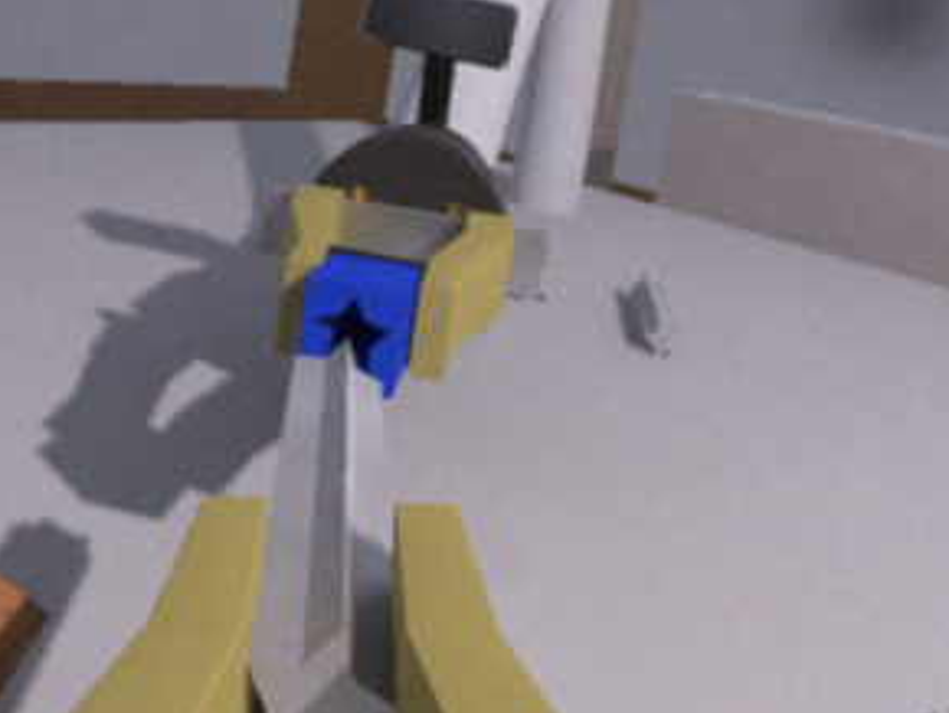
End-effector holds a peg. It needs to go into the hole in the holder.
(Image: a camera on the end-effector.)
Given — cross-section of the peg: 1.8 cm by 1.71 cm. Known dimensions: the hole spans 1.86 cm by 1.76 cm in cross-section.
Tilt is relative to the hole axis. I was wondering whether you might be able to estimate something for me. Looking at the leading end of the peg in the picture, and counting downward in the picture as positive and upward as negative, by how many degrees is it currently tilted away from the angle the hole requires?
-2.8°

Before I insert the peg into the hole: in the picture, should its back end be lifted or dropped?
Lifted

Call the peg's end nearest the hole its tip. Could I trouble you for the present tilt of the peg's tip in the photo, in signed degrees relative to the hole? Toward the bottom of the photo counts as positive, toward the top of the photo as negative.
-2.8°

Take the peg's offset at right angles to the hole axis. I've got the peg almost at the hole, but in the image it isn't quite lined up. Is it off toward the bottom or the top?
bottom

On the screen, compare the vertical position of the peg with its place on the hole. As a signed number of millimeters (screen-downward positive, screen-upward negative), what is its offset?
+1.7 mm

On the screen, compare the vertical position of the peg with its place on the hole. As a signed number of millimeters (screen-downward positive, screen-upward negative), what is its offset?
+1.7 mm

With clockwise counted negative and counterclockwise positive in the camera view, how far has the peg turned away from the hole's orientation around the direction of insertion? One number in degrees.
-10.2°

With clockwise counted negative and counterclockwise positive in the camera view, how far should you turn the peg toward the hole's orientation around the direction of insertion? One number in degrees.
+10.2°

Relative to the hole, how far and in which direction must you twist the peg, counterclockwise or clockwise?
Twist it 10.2° counterclockwise.

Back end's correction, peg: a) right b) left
b

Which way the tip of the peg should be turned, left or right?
It should be turned to the right.

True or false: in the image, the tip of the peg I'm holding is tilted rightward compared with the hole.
False

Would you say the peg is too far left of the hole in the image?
No

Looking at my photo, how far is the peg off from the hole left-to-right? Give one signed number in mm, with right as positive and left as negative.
+1.8 mm
